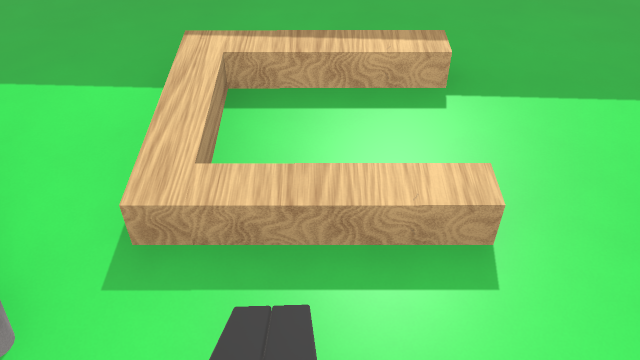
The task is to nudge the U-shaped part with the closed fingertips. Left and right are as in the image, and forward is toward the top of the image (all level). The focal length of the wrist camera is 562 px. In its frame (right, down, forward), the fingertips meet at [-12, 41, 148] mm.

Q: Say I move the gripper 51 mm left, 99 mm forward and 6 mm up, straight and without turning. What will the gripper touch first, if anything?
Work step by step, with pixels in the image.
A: Path of the gripper's tip: [272, 334] to [157, 102]
Height above the table: 8 mm to 14 mm
After 39 mm, a finger hits the U-shaped part at [251, 207].
Answer: The U-shaped part

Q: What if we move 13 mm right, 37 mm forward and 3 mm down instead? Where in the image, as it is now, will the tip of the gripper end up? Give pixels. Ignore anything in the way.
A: [323, 237]

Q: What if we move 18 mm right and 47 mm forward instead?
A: [338, 208]

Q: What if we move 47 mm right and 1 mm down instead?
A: [449, 336]

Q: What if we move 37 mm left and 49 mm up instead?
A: [79, 202]
